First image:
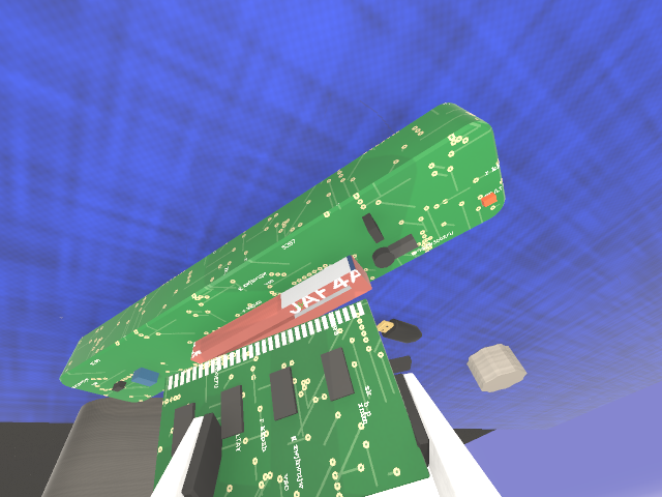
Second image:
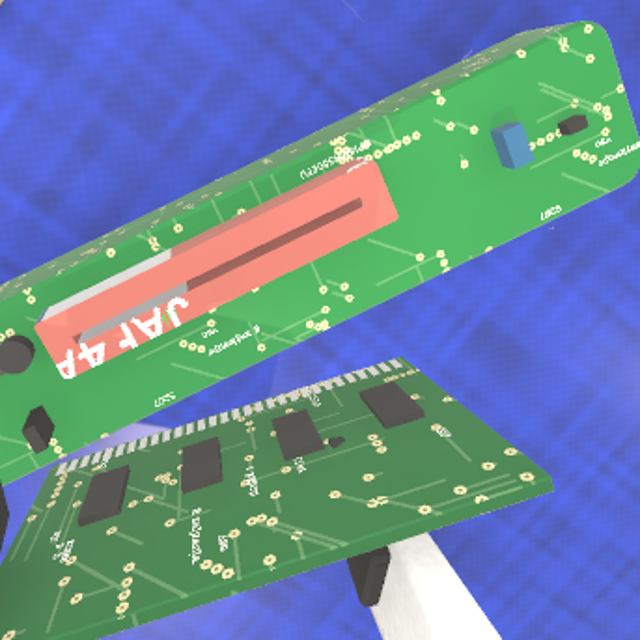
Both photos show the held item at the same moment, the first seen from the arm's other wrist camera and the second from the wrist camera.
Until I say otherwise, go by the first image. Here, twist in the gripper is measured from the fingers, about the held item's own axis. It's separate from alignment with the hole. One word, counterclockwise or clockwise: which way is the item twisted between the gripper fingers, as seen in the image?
counterclockwise
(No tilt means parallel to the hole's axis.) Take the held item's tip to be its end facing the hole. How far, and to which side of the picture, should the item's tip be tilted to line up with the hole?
5° to the right
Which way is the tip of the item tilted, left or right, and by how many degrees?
Left, 5 degrees
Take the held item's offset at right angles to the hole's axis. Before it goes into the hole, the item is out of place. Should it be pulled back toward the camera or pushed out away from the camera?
Pushed out
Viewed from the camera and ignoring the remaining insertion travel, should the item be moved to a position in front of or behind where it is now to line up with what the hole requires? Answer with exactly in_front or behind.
behind
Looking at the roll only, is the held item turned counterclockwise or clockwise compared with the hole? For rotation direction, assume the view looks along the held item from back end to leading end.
clockwise
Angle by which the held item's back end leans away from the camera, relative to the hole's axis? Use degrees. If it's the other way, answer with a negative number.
9
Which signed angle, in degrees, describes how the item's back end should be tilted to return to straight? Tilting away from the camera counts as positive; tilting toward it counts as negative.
-9°
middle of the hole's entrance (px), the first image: [277, 325]
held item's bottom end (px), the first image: [261, 340]
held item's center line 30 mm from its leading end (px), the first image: [274, 474]
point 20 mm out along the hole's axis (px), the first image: [279, 379]
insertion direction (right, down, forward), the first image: [-0.17, -0.66, 0.74]
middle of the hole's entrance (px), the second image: [218, 271]
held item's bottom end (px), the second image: [229, 414]
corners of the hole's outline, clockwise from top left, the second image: [75, 335], [356, 198], [360, 207], [80, 344]
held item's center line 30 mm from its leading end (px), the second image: [247, 530]
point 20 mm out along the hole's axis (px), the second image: [230, 313]
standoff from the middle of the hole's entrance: 17 mm
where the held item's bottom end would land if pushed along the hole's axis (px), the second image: [219, 363]
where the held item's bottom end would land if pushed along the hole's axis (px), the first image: [262, 292]
